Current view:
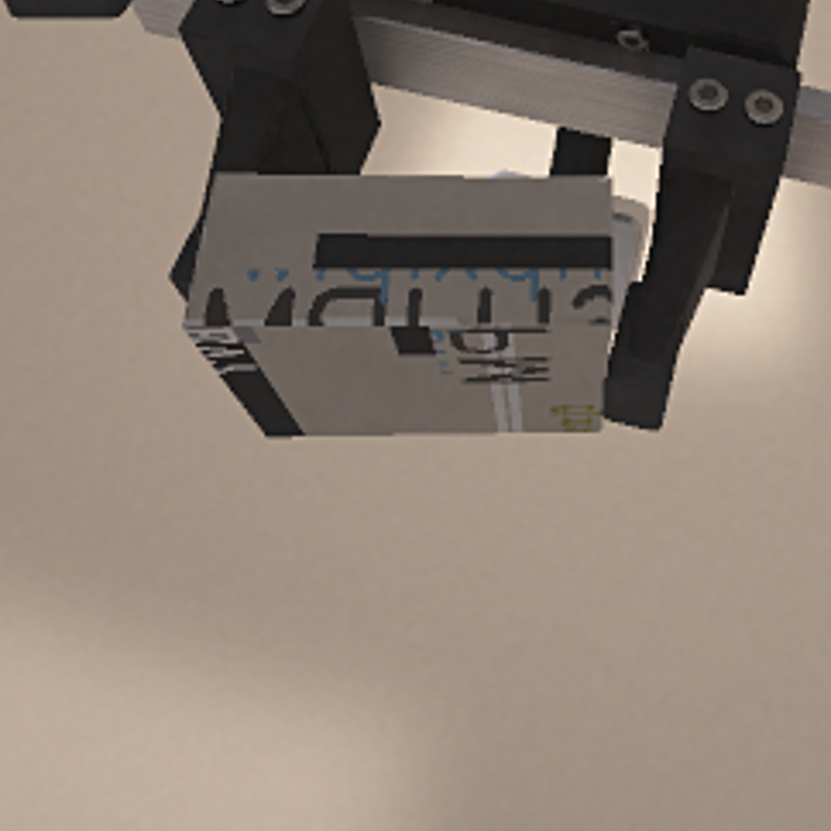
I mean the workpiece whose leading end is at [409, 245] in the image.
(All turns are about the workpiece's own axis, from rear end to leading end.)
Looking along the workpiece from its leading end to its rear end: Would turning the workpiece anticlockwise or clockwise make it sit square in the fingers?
Clockwise
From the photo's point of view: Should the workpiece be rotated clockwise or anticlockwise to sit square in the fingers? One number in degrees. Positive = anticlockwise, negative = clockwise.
-14.3
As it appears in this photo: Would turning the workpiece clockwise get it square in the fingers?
Yes
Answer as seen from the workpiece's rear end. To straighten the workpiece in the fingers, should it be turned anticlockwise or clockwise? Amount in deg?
Anticlockwise, 14.3°
